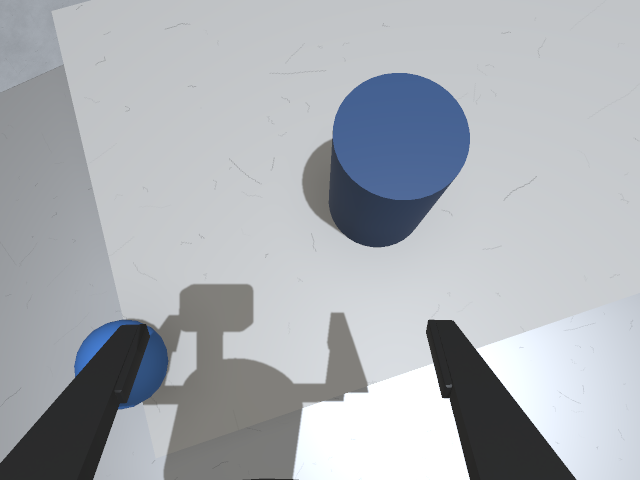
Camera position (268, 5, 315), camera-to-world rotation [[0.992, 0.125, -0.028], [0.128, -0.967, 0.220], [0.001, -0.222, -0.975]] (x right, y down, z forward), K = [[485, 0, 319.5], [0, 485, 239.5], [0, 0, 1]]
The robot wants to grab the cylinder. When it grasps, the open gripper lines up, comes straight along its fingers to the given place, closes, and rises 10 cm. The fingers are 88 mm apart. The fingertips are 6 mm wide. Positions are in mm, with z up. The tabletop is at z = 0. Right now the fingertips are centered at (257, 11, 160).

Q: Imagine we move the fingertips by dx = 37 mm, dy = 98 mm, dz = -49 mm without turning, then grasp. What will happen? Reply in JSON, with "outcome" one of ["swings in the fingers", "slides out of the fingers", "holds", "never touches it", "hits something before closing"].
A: {"outcome": "never touches it"}

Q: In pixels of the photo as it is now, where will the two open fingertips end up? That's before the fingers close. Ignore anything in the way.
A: (308, 129) and (500, 126)

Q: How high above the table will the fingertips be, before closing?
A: 111 mm

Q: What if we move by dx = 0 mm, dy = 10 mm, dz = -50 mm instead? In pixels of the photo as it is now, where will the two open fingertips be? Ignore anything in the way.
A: (194, 311) and (402, 308)

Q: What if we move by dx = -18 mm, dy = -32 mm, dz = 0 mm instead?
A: (67, 428) and (357, 423)
